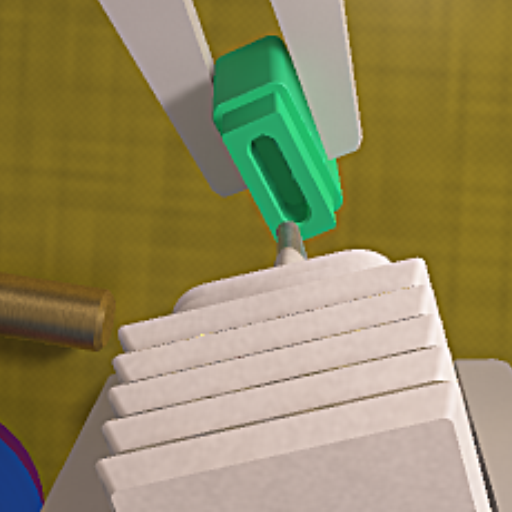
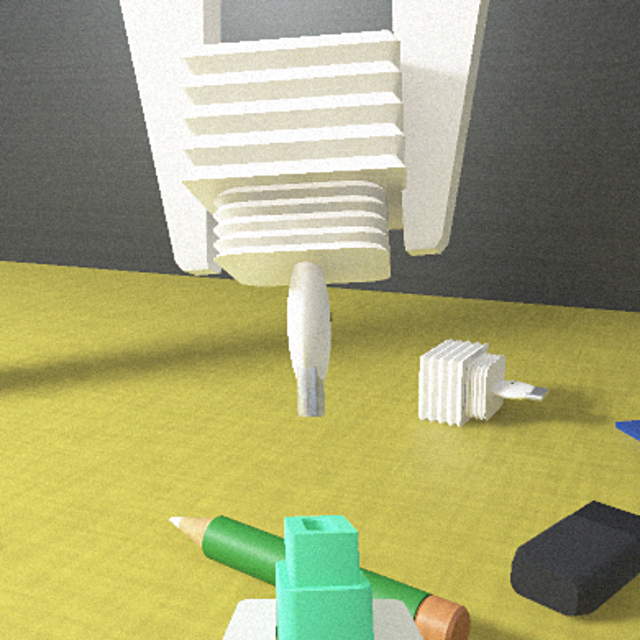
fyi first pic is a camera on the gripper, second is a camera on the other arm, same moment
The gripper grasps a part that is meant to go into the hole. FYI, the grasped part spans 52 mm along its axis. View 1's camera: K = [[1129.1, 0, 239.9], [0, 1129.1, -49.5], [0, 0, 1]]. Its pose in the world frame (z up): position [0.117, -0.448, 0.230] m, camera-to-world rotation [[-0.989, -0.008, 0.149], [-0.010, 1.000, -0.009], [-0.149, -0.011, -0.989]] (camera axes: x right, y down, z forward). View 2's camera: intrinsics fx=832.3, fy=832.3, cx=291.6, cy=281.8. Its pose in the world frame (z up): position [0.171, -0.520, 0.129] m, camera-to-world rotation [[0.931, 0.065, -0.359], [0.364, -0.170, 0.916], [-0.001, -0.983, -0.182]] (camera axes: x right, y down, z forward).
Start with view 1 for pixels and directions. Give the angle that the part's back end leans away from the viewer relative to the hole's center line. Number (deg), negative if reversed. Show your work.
Tip at (298, 265)
30 mm back along its center line: (313, 432)
If it were straight, that would be at (313, 432)
The difference has a component of 0.0 px toward the viewer
At about 8.15 px/mm, that's 0.0 / 8.15 = 0.0 mm
Its back end leans asin(0.0 / 30) = 0° that way
Answer: 0
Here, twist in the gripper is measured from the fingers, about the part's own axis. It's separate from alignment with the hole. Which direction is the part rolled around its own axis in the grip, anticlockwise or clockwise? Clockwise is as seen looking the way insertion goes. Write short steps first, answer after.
Across its tip, its midline runs from (287, 267) to (308, 262)
Square in the fingers, that would run from (287, 265) to (309, 265)
So it's rolled about 13° anticlockwise
Answer: anticlockwise
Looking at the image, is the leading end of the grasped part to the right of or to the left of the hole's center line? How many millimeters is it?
right, 1.6 mm
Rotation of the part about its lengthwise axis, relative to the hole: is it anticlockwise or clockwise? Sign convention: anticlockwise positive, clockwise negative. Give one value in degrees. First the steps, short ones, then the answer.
Across its tip, its midline runs from (287, 267) to (308, 262)
Matched to the hole, that would run from (288, 269) to (308, 261)
So it's rolled about 10° clockwise
Answer: -10
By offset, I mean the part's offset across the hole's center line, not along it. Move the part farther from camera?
No
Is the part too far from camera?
Yes
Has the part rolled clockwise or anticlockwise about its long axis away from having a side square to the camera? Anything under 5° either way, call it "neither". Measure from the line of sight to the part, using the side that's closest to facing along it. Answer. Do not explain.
anticlockwise
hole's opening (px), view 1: (279, 181)
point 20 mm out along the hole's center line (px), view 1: (285, 262)
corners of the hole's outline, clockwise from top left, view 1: (246, 144), (269, 134), (312, 218), (289, 227)
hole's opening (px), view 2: (318, 523)
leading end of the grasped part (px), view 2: (312, 416)
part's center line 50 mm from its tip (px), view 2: (303, 95)
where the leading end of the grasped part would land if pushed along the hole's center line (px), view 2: (315, 520)
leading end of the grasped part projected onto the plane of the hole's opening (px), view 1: (293, 205)
